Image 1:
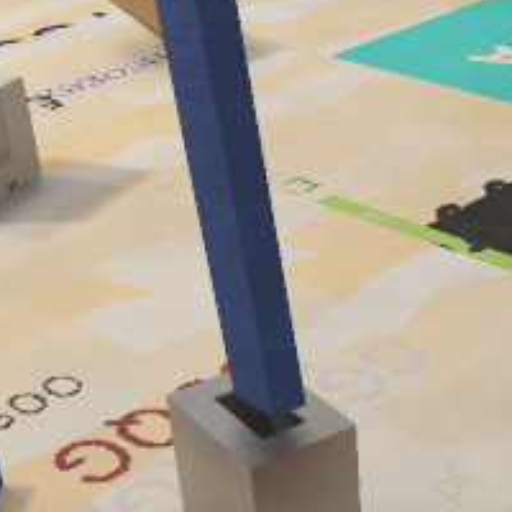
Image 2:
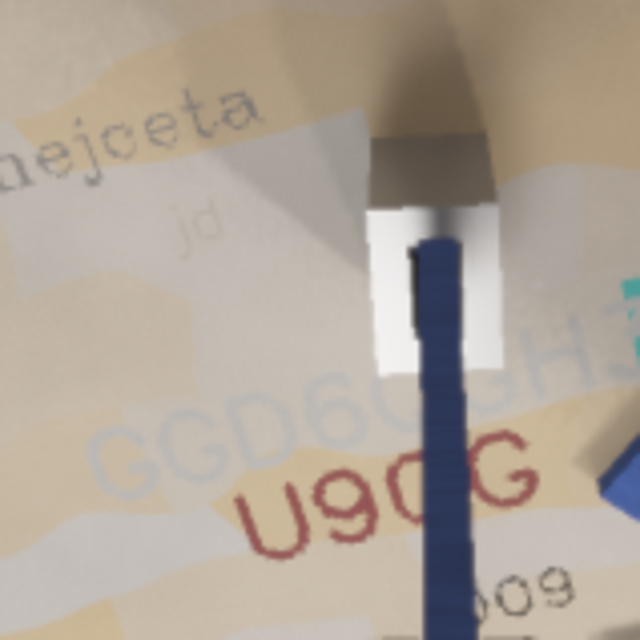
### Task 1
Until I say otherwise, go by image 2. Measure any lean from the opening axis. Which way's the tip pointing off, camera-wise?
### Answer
Toward the camera.
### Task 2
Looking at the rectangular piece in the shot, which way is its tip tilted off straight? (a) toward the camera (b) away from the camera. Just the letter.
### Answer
a
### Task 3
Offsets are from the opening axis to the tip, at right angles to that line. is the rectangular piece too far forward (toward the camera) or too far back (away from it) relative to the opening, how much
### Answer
too far forward, 4.2 mm
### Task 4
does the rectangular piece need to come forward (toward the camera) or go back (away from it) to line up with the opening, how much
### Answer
back, 4.2 mm
